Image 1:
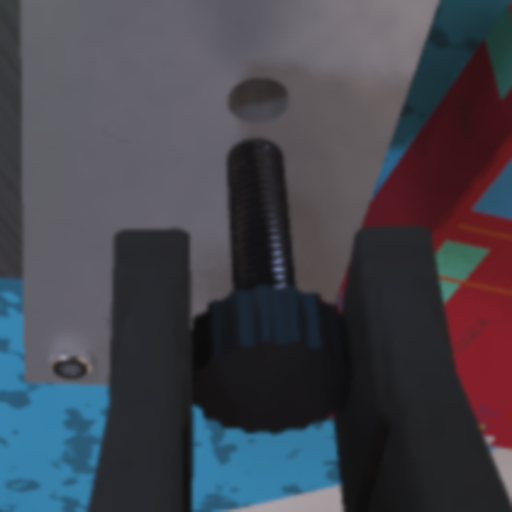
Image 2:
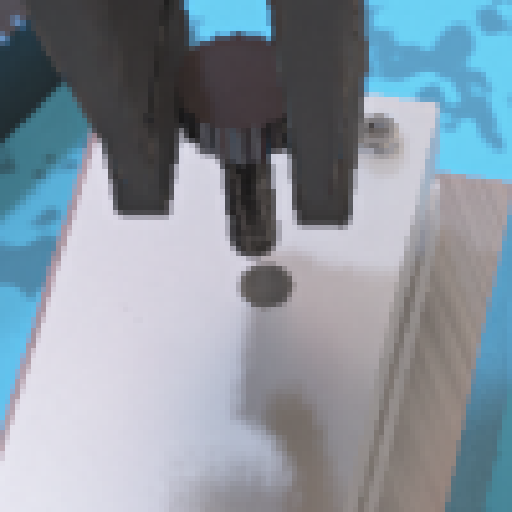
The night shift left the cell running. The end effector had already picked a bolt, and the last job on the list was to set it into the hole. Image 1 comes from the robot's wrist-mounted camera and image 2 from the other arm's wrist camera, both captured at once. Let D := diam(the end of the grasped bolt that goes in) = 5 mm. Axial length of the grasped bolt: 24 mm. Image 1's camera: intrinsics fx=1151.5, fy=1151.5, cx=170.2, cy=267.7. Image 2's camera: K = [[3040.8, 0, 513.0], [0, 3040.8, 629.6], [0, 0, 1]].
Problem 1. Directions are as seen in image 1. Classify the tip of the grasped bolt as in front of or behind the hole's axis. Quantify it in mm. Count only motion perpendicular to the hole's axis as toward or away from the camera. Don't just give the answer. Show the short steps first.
Image 1: leading end at (254,157), hole at (258,100)
Image 2: leading end at (254,239), hole at (265,285)
Let g be the gap along the axis, d the offset away from image 1's camera, and s the offset to the right in image 1
s ≈ -0.7 mm
In image 1 it looks 4.7 mm out along the axis: 0.69 g + 0.73 d = 4.7
In image 2 it looks 4.6 mm out along the axis: 0.57 g - 0.81 d - 0.08 s = 4.6
Solving: g = 7.3 mm, d = -0.5 mm
Answer: in front, 0.5 mm
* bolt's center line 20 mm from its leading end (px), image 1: (268,346)
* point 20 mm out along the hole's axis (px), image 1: (271,276)
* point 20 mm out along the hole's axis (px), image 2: (252,164)
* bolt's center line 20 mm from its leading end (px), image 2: (241,108)
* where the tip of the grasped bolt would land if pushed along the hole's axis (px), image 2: (259,282)
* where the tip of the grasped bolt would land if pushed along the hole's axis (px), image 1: (250,98)

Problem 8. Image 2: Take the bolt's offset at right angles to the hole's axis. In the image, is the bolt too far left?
Yes

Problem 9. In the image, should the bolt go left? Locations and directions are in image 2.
No
